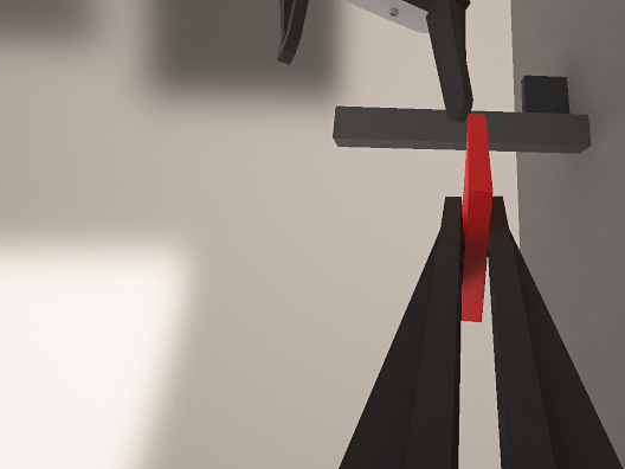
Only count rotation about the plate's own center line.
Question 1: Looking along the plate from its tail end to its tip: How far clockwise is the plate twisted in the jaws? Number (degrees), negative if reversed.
5

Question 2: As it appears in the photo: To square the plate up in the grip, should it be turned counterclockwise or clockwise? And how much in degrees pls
counterclockwise, 5 degrees
